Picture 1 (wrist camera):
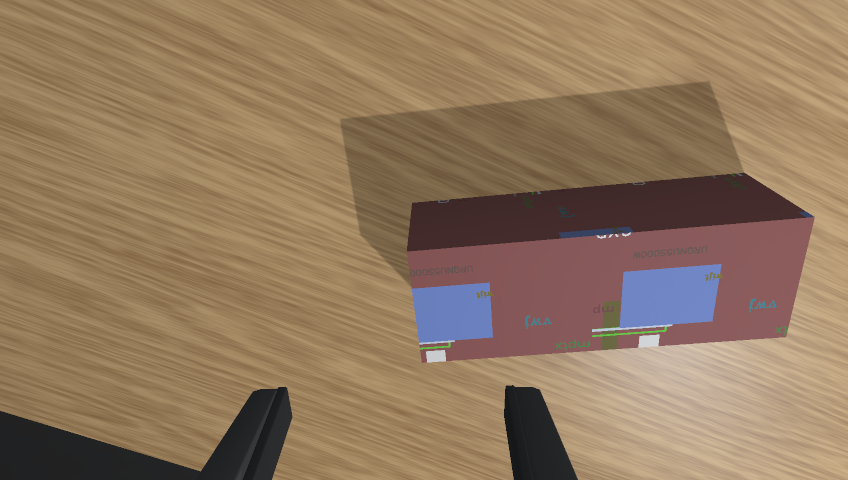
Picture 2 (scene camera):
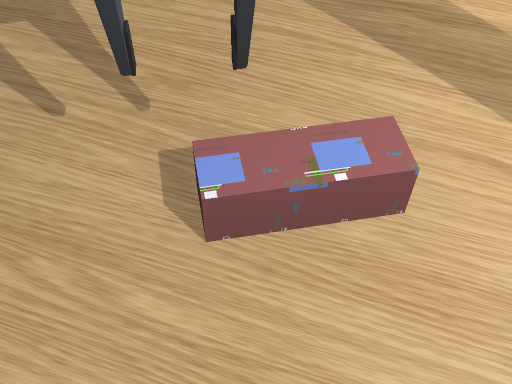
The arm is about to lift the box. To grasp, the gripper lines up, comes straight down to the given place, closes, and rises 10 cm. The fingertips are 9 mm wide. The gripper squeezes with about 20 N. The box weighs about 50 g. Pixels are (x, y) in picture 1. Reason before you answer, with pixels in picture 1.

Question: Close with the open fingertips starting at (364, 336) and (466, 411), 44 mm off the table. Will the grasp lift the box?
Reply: Way in: clear.
Between the pads: nothing. They close 5 mm short of it.
Answer: No
